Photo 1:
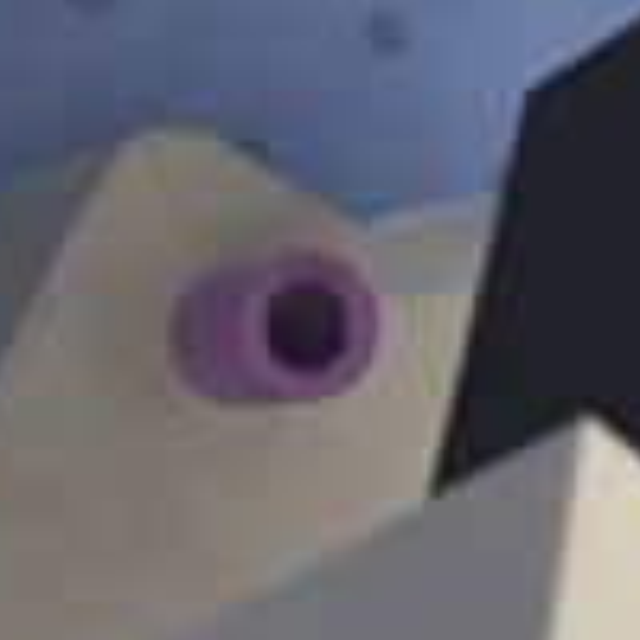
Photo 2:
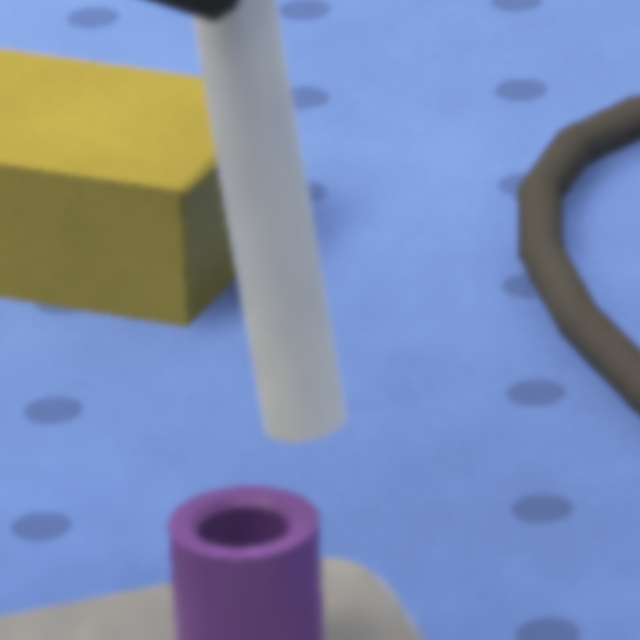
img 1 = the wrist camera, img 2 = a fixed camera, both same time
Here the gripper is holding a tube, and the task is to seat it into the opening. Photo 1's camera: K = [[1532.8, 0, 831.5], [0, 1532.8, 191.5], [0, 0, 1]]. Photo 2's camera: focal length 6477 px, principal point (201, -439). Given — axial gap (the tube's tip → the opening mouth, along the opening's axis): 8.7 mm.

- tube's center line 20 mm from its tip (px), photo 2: (270, 218)
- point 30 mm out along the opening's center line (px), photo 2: (225, 218)
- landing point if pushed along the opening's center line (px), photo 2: (310, 510)
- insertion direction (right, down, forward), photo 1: [-0.73, 0.13, 0.67]

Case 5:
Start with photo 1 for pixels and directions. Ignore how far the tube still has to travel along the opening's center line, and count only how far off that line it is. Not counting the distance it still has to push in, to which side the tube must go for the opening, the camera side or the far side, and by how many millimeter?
To the camera side, 3.9 mm.

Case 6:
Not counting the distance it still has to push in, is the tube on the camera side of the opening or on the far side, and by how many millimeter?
On the far side, 3.9 mm.
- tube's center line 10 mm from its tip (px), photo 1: (448, 249)

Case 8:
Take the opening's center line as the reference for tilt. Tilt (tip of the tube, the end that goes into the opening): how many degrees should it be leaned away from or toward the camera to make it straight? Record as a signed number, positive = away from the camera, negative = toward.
-7°

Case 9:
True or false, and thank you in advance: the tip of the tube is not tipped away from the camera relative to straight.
False
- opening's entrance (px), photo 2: (243, 521)

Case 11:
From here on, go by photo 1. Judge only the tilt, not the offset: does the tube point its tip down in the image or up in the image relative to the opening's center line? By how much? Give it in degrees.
1° up

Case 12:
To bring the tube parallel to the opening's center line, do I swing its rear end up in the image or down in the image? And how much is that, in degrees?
1° up
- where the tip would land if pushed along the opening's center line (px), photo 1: (343, 266)
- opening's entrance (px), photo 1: (312, 325)
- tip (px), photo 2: (305, 423)

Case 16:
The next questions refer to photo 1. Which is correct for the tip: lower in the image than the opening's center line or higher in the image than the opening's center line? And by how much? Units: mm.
4.8 mm higher
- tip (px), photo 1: (395, 257)
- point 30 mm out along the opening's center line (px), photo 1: (512, 298)
